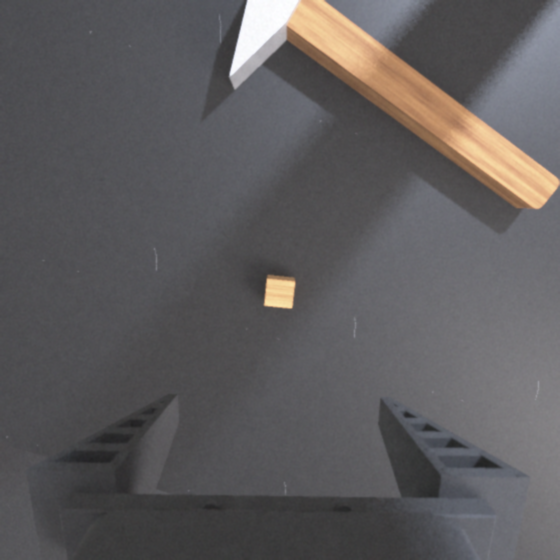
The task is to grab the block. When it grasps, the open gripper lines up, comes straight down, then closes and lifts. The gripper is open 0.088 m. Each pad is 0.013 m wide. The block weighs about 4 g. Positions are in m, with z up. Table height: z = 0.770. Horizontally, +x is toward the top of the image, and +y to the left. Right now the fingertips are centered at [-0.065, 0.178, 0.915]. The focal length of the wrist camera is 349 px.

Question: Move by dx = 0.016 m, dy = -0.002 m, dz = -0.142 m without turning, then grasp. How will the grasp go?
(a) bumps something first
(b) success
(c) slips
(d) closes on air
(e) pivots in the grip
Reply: b

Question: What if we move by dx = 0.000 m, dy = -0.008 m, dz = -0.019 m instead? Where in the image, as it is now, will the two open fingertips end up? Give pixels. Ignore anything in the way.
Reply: [206, 385] and [386, 388]

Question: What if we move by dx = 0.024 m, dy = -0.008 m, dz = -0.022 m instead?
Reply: [204, 336] and [385, 338]

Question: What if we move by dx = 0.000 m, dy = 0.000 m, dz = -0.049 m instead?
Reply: [202, 358] and [356, 360]

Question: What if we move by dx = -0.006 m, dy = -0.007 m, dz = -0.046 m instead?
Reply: [213, 370] and [368, 372]

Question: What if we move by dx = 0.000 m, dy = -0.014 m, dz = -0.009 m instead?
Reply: [213, 396] and [403, 399]

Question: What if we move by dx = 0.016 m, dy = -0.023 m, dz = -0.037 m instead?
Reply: [239, 341] and [404, 343]

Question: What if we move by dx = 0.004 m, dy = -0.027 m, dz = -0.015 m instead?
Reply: [243, 383] and [428, 385]

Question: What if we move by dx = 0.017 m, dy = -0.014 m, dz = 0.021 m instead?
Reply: [196, 399] and [435, 402]
